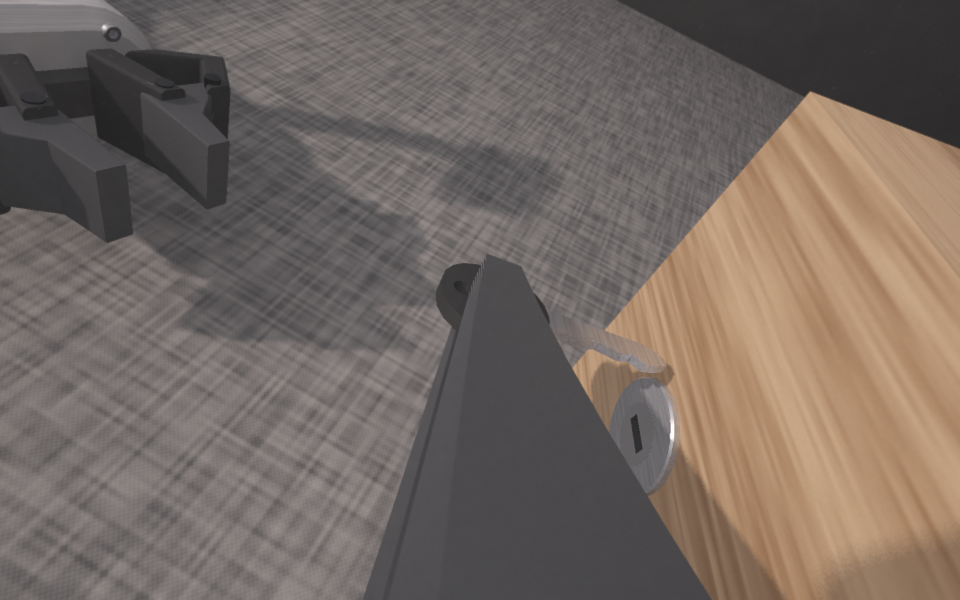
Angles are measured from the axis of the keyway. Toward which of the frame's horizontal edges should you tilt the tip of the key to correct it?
Toward the top edge
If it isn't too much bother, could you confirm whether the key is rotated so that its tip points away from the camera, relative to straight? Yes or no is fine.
Yes
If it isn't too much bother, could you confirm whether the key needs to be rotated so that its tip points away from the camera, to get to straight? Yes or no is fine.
No
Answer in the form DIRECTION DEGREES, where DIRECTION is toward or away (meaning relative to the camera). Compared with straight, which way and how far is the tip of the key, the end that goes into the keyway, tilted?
away 2.7
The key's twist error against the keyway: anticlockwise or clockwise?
The twist error is anticlockwise.
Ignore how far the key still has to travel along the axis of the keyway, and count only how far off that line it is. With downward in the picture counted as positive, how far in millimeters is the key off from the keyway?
-14.7 mm
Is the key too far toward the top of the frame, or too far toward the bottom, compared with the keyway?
Too far toward the top
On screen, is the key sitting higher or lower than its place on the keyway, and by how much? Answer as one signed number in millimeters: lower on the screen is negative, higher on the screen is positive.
+14.7 mm
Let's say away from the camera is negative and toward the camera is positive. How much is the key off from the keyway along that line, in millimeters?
+8.1 mm
